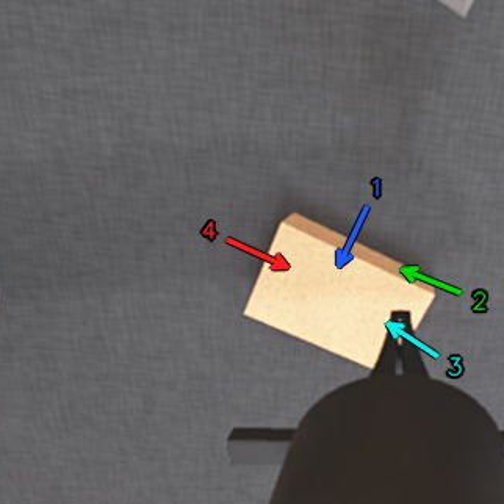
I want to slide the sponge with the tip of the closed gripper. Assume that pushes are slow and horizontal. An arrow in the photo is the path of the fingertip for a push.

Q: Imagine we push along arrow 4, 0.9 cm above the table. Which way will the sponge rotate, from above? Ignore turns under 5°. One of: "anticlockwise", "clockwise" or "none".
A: none
